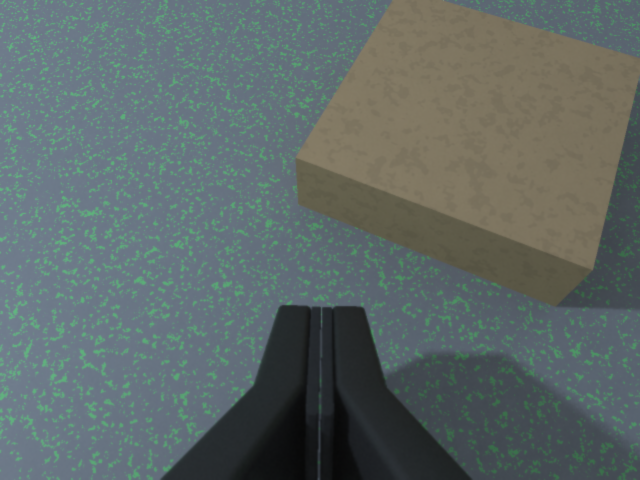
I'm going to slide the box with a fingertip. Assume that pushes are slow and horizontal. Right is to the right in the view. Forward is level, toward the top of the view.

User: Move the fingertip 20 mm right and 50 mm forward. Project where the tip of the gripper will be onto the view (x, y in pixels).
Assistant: [398, 163]

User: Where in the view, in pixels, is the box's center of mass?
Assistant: [470, 132]

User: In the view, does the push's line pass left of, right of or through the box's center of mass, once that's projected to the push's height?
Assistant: Left of it

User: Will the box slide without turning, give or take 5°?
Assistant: No

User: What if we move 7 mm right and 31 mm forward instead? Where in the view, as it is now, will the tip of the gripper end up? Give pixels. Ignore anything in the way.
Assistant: [350, 226]

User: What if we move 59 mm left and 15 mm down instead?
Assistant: [71, 373]

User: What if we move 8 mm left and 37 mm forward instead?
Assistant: [287, 206]
